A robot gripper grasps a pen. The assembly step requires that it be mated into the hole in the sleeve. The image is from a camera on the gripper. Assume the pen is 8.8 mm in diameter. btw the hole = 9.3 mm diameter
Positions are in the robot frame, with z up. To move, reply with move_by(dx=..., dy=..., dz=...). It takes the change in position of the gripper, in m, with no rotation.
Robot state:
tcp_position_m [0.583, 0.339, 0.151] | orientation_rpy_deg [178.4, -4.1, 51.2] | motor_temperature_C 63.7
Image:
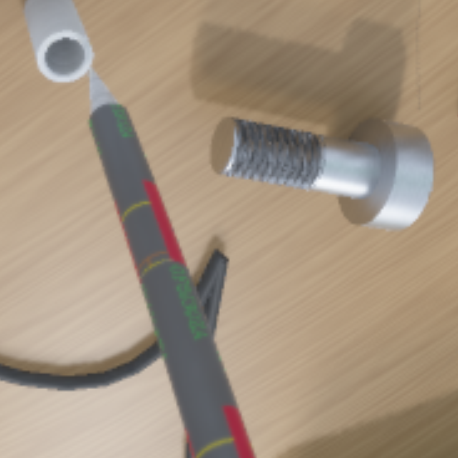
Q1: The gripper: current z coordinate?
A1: 0.151 m

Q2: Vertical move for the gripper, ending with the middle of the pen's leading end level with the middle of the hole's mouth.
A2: move_by(dx=0.000, dy=0.000, dz=-0.001)

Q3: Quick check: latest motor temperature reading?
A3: 63.7 C

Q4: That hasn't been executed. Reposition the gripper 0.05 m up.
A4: move_by(dx=0.000, dy=0.000, dz=0.050)
